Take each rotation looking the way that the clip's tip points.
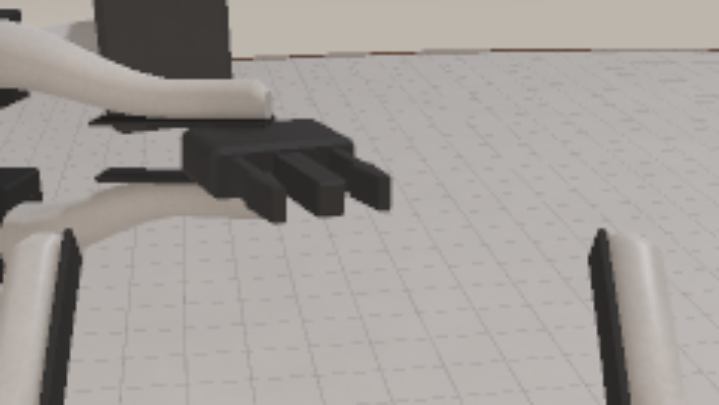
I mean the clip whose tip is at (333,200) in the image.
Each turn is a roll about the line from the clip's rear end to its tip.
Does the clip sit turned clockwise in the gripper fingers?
no
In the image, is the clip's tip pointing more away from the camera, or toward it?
toward
